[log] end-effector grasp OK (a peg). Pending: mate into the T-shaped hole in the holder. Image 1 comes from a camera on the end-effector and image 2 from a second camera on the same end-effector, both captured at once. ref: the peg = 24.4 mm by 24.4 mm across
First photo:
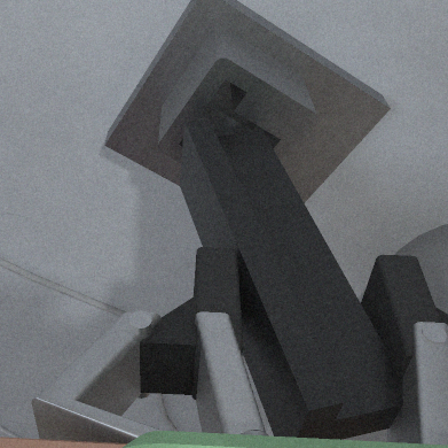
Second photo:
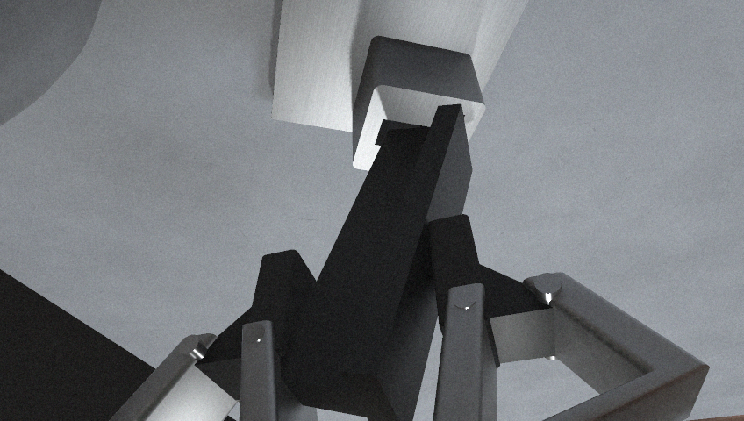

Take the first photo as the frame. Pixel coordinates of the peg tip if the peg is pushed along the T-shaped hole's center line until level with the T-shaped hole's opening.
(221, 140)

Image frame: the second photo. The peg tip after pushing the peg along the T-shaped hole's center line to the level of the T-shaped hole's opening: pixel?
(426, 129)

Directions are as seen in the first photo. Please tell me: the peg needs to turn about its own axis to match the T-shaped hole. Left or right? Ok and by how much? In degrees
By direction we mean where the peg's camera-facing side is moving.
30° right

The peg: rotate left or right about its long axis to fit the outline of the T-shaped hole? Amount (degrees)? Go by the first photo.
30° right

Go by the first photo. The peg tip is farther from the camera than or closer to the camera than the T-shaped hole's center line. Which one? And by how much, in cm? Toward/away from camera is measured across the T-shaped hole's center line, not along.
0.19 cm farther

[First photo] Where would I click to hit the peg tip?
(221, 149)

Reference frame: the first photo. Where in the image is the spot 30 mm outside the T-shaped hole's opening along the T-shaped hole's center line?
(242, 187)

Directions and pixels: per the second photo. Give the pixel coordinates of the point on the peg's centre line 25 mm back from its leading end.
(410, 192)

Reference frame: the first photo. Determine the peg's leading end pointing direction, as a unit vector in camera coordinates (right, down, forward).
[-0.23, -0.69, 0.69]

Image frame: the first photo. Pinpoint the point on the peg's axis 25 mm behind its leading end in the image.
(249, 209)

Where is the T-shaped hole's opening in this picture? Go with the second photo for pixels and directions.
(415, 138)

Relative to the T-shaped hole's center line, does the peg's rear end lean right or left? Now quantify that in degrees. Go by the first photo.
14° right

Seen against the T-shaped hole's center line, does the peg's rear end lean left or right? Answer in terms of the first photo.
Right

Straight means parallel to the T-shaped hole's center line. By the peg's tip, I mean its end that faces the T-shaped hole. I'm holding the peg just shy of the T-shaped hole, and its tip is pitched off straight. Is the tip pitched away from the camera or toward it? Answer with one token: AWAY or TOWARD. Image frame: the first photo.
TOWARD

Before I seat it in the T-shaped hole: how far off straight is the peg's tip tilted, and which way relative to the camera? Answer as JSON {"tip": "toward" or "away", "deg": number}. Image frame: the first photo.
{"tip": "toward", "deg": 14}

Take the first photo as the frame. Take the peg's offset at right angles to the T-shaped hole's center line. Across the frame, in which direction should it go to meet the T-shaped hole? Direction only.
right

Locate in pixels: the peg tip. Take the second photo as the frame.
(428, 141)

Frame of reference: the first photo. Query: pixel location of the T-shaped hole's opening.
(236, 133)

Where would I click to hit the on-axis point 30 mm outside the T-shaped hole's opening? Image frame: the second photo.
(424, 208)
